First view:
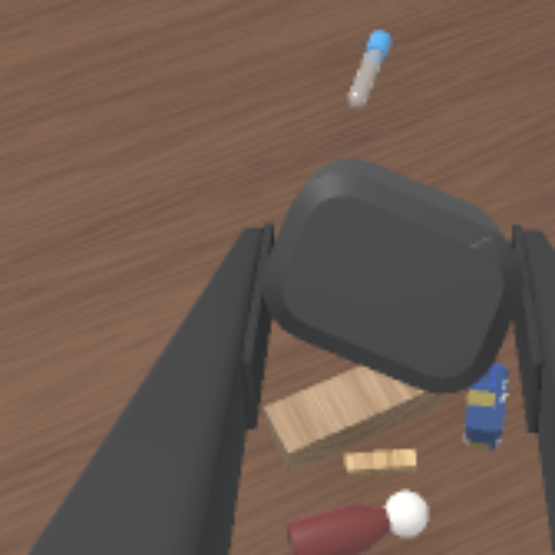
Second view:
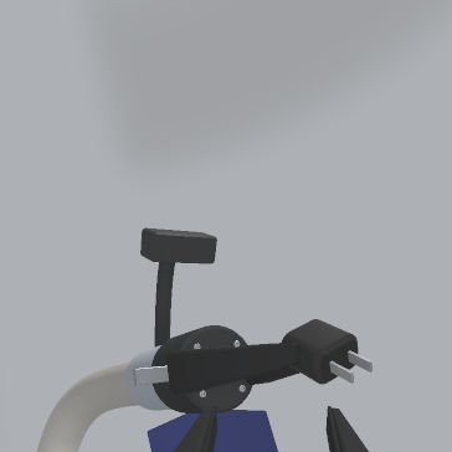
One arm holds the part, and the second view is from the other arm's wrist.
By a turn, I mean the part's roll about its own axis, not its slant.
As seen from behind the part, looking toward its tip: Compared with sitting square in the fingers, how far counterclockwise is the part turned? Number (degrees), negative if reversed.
-22

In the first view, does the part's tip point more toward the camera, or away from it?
away
